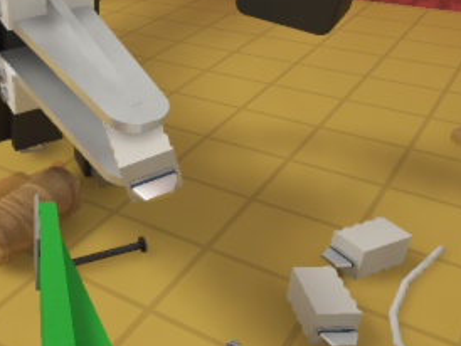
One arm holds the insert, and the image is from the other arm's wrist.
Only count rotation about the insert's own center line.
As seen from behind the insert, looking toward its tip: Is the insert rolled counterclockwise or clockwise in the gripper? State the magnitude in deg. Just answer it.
Clockwise, 19 degrees
